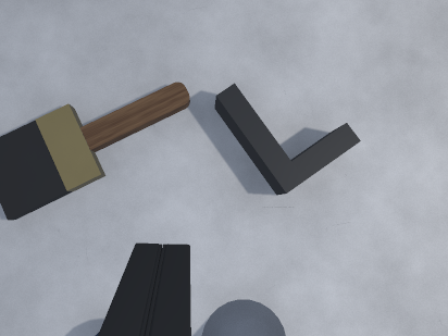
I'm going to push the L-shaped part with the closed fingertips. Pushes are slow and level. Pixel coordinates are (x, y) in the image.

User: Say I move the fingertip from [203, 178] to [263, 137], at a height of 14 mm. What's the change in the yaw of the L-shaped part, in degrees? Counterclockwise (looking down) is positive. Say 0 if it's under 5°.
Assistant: -25
